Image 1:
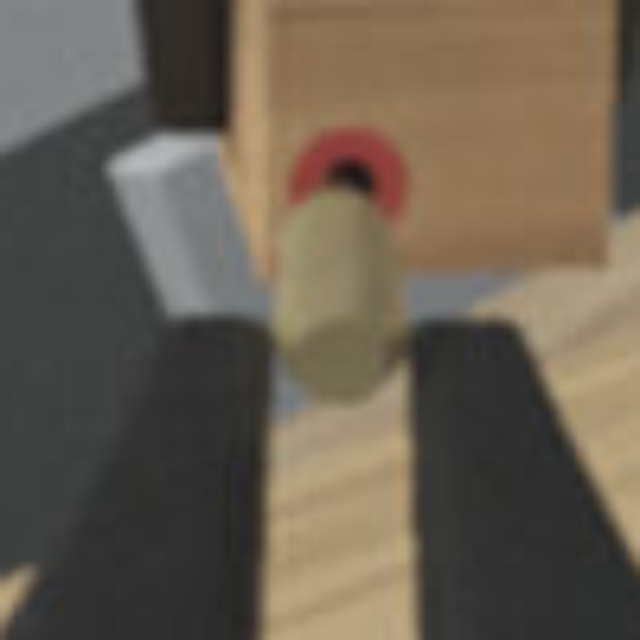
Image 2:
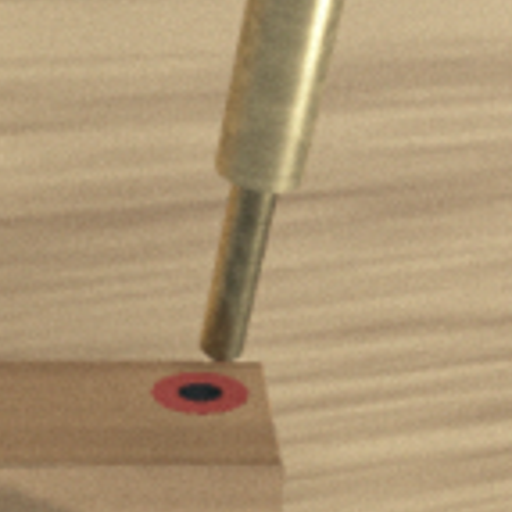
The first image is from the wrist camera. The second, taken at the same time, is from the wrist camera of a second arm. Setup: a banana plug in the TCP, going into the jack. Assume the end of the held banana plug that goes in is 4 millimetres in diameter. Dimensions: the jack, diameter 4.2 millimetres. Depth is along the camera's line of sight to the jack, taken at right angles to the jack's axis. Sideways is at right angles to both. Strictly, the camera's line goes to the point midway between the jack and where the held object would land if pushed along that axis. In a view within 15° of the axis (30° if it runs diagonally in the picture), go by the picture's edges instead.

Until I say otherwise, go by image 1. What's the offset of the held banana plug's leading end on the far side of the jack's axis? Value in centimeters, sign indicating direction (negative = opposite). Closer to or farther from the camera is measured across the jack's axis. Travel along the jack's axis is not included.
-0.07
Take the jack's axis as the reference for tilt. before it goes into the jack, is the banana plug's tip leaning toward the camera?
no
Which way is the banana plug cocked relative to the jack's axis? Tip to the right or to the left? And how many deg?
right, 3.5°
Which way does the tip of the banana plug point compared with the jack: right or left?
Right
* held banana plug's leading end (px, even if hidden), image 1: [334, 202]
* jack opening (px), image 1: [348, 185]
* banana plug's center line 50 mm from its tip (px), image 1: [342, 360]
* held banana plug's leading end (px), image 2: [219, 353]
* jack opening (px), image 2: [200, 392]
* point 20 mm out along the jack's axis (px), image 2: [206, 178]
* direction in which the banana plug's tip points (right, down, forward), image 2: [-0.14, 0.82, 0.56]
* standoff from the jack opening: 0.38 cm
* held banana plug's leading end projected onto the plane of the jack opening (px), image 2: [217, 392]
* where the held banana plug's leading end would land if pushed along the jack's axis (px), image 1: [327, 186]
